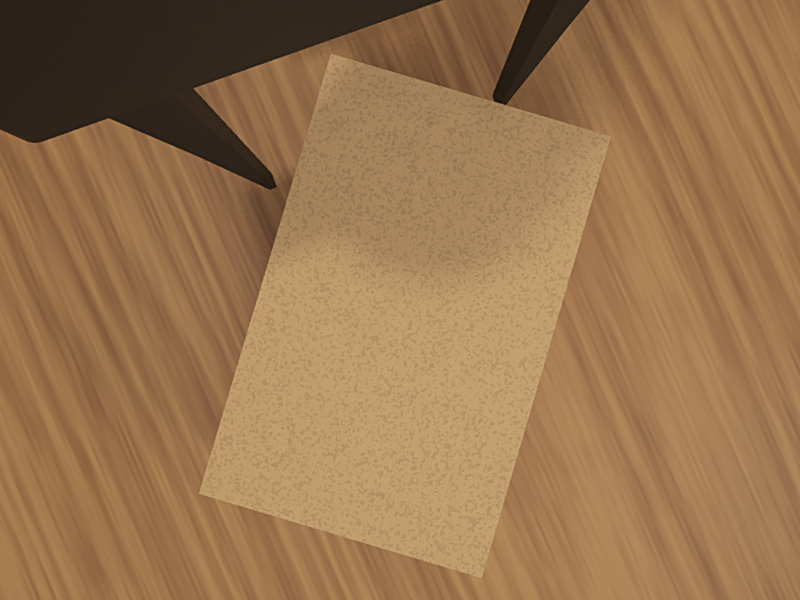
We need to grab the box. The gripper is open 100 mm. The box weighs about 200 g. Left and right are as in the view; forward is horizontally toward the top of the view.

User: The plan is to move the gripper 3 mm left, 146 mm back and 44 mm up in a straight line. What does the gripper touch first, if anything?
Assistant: The box
